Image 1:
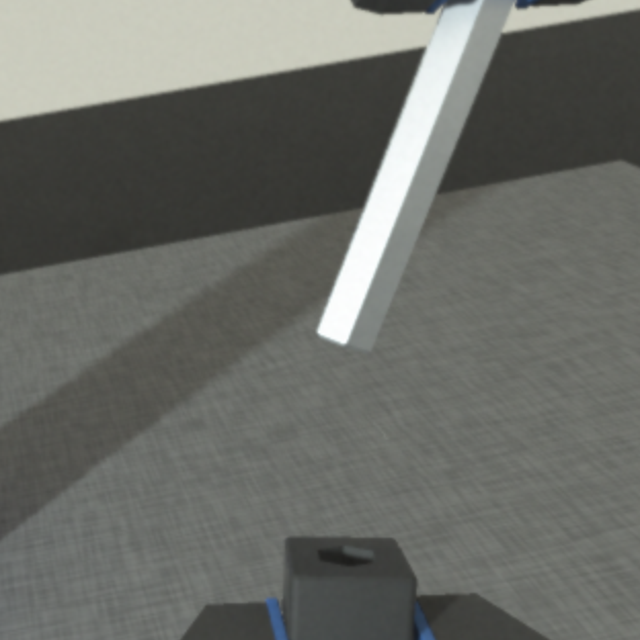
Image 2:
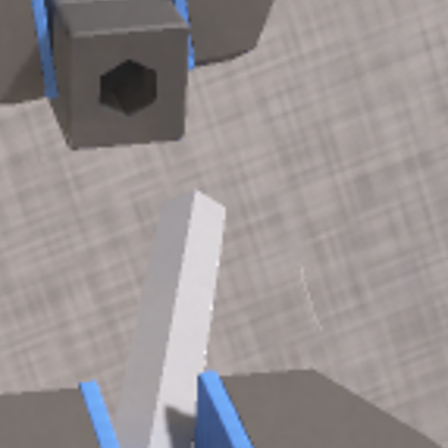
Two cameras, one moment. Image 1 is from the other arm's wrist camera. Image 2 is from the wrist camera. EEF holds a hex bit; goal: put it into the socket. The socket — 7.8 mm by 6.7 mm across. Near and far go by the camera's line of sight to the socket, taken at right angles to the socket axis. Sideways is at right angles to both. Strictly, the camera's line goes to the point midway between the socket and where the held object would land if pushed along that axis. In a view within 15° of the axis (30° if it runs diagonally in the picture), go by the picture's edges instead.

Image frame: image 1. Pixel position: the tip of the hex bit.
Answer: x=341, y=344
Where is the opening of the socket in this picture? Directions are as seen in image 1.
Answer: x=346, y=555
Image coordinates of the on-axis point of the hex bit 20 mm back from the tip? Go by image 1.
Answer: x=409, y=174
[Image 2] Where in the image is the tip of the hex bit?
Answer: x=192, y=217
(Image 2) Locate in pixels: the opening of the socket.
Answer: x=127, y=89
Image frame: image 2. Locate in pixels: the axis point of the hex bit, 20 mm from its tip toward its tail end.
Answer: x=173, y=323
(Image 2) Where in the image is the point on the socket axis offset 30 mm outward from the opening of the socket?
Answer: x=193, y=208
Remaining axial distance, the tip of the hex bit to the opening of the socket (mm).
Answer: 25.1 mm
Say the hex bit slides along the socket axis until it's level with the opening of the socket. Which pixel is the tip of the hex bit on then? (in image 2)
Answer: x=138, y=117
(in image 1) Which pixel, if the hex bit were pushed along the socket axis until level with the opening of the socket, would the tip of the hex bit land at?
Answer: x=332, y=545
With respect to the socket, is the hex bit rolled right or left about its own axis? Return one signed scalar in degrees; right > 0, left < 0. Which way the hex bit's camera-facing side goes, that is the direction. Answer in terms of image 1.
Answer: -3
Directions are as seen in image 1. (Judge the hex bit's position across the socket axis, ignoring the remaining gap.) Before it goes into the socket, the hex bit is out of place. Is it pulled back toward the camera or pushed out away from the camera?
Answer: Pushed out
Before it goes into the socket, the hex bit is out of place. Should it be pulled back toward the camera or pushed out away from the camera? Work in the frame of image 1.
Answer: Pulled back
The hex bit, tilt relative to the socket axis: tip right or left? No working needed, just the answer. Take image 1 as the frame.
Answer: Left
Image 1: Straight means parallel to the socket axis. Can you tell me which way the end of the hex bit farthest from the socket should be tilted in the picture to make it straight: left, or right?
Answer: Left
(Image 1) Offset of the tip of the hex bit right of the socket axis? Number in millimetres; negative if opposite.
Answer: -1.8
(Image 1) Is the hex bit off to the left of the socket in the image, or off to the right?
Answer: It's off to the left.
